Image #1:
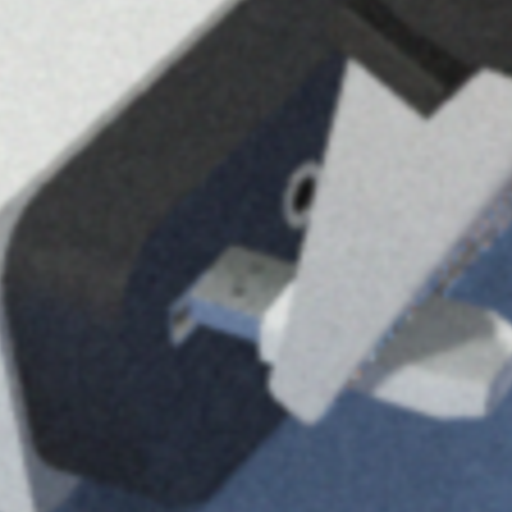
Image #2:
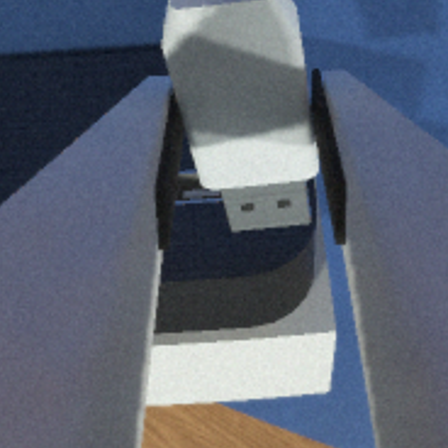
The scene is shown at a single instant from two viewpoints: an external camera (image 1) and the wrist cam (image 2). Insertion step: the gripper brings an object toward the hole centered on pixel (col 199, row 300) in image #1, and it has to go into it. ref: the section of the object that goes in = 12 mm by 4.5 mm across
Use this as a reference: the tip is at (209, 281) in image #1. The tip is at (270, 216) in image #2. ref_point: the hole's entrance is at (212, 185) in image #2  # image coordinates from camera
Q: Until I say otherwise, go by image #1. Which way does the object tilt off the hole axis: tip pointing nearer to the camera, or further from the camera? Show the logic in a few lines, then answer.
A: Tip at (209, 281)
30 mm back along its center line: (408, 345)
If it were straight, that would be at (394, 337)
The difference has a component of 18.0 px further from the camera
At about 3.66 px/mm, that's 18.0 / 3.66 = 4.9 mm
Its tail end leans asin(4.9 / 30) = 9° that way, so its tip points nearer to the camera
Answer: nearer
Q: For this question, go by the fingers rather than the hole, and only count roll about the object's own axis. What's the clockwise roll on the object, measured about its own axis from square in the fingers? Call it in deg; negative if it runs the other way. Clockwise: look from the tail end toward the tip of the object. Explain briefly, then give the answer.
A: Across its tip, its midline runs from (209, 268) to (209, 294)
Square in the fingers, that would run from (209, 268) to (209, 294)
So it's rolled about 0°
Answer: 0
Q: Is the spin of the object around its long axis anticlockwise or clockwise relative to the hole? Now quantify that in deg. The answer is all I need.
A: clockwise, 3°
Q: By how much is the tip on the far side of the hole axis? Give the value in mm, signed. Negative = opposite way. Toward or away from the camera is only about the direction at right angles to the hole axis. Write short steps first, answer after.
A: Image #1: tip at (209, 281), hole at (199, 300)
Image #2: tip at (270, 216), hole at (212, 185)
Let g be the gap along the axis, d the offset away from image #1's camera, and s the offset downward in image #1
s ≈ -2.9 mm
In image #1 it looks 0.5 mm out along the axis: 0.85 g + 0.53 d = 0.5
In image #2 it looks 8.1 mm across the axis (right is positive): -0.67 d + 0.74 s = 8.1
Solving: g = 10.1 mm, d = -15.3 mm
Answer: -15.3
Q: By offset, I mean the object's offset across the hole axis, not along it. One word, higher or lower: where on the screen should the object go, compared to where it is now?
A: lower
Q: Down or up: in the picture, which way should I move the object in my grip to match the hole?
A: down
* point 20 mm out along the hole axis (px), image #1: (318, 336)
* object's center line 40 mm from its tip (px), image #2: (227, 17)
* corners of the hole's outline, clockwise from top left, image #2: (173, 174), (249, 169), (251, 195), (174, 201)
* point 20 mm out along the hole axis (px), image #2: (203, 114)
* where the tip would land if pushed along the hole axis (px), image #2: (271, 248)
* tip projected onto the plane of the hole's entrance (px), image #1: (149, 263)
